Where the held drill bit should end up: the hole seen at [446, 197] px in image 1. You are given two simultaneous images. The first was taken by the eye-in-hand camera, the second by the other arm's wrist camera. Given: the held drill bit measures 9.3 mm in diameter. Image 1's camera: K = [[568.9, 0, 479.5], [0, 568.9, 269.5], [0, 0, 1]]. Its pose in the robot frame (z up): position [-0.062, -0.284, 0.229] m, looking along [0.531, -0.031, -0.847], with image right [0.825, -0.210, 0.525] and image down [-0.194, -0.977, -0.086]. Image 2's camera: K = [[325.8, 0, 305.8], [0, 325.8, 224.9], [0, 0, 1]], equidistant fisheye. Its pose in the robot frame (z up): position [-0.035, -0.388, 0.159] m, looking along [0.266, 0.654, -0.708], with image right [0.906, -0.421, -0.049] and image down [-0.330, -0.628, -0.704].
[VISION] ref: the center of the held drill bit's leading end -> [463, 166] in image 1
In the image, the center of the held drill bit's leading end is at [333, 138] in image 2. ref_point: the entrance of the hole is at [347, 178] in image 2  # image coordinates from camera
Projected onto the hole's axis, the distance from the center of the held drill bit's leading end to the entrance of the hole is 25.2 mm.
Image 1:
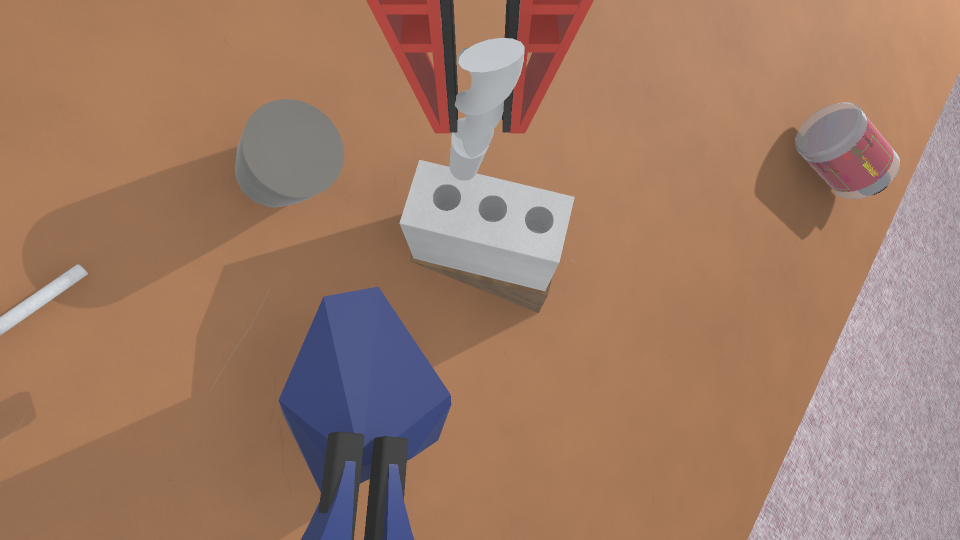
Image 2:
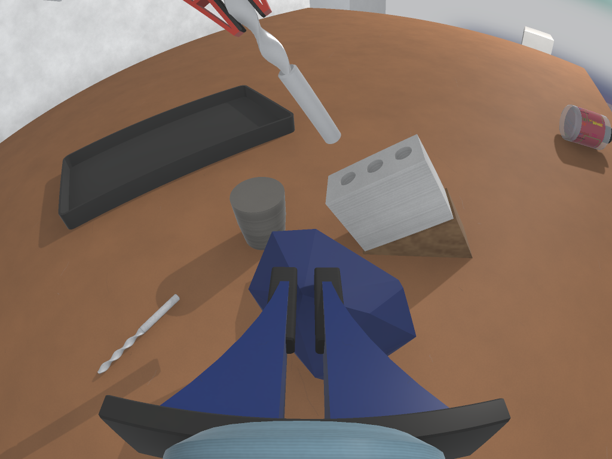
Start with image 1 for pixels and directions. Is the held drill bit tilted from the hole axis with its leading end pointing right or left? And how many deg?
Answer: Left, 2 degrees
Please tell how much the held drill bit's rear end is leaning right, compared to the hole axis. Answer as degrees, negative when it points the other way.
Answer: 2
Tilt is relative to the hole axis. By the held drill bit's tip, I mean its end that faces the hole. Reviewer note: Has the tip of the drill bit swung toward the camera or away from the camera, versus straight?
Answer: The tip has swung 18° away from the camera.
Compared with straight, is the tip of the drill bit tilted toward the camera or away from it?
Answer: The tip is tilted 18° away from the camera.
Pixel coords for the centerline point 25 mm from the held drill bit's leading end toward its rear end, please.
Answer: [466, 154]
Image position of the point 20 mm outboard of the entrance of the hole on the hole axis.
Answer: [443, 174]
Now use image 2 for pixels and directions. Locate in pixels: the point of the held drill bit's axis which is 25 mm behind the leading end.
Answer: [311, 105]
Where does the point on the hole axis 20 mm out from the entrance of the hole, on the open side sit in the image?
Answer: [328, 152]
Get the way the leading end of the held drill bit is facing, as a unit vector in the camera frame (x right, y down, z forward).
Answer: [0.47, 0.44, 0.76]
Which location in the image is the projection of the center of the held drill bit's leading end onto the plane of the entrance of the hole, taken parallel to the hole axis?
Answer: [357, 171]
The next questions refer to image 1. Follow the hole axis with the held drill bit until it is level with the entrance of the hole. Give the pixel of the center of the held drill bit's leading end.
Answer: [465, 196]
